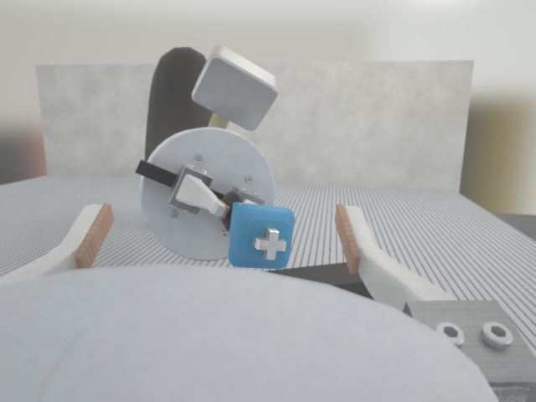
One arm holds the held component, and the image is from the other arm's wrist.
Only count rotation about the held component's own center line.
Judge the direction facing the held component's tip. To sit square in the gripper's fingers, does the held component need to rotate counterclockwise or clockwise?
Clockwise

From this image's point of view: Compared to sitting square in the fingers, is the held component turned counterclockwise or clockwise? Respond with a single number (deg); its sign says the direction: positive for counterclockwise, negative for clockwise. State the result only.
17

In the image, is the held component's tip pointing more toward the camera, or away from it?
Toward
